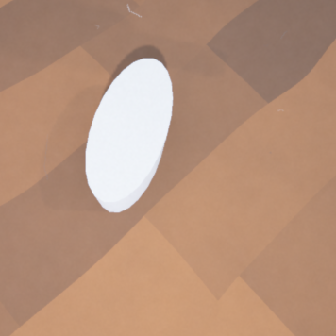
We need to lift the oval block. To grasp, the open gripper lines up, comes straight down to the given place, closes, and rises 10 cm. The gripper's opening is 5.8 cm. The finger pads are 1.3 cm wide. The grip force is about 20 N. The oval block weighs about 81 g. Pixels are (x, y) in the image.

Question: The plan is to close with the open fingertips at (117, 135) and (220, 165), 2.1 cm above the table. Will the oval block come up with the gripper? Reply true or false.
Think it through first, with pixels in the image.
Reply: Way in: a finger hits the oval block at (106, 107).
Answer: false
